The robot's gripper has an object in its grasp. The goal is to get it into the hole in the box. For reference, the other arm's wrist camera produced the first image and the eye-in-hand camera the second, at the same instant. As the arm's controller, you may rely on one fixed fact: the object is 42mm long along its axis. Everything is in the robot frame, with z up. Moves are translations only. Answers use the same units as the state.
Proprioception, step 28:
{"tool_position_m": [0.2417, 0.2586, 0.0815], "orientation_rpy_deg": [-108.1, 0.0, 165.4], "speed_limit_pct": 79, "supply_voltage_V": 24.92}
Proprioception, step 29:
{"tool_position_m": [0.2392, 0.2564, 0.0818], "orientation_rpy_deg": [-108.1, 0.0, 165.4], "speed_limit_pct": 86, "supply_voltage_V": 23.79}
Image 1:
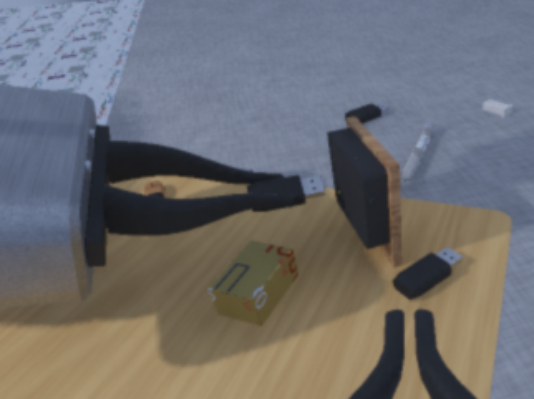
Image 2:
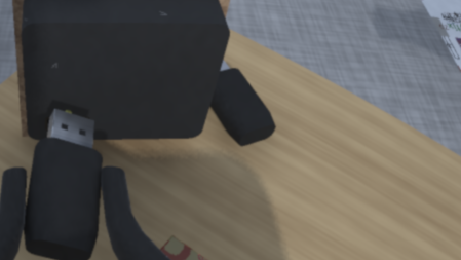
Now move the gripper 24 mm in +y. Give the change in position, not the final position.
[0.0000, 0.0240, 0.0000]
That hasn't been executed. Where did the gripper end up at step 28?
[0.2417, 0.2586, 0.0815]
